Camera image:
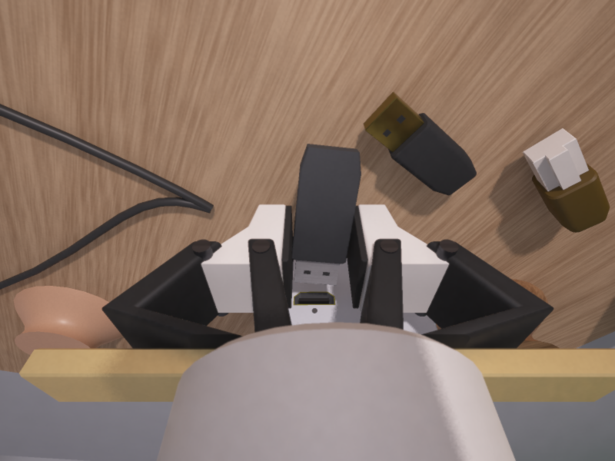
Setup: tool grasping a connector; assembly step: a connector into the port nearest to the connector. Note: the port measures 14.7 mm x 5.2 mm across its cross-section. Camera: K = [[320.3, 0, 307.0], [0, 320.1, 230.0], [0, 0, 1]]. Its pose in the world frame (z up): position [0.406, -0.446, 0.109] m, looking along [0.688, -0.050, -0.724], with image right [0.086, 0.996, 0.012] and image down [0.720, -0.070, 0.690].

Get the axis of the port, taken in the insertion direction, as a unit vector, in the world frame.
[1.00, -0.09, 0.00]
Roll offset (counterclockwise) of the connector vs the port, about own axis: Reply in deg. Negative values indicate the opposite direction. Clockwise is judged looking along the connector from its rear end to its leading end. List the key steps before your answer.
Across its leading end, its midline runs from (294, 278) to (335, 282)
Matched to the port, that would run from (294, 278) to (335, 281)
So it's rolled about 1° clockwise
So: -1
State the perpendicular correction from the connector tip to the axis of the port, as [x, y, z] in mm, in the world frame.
[0.0, 0.0, -2.6]
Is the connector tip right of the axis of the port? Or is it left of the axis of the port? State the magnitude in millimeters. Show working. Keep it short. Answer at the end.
Leading end at (314, 280), port at (314, 298)
Gap along the axis ≈ 14.2 mm
Pushed straight in, it lands at (314, 304)
Its miss has a component of 0.3 px right
Scale that way ≈ 2.71 px/mm
Offset = 0.3 / 2.71 = 0.1 mm
So: Right, 0.1 mm
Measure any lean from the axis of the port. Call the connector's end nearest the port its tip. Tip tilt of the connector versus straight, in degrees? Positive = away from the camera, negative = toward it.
-20°
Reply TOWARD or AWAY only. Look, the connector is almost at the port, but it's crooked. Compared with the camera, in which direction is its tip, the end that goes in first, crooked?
TOWARD
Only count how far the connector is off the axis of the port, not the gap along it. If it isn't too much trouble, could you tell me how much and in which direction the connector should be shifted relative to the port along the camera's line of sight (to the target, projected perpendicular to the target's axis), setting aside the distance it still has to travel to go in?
2.6 mm away from the camera
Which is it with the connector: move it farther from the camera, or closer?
Move it farther from the camera, 2.6 mm.
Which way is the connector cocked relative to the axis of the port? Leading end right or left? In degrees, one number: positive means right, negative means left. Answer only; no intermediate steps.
-5
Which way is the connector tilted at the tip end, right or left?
Left
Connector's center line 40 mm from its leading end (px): (331, 161)
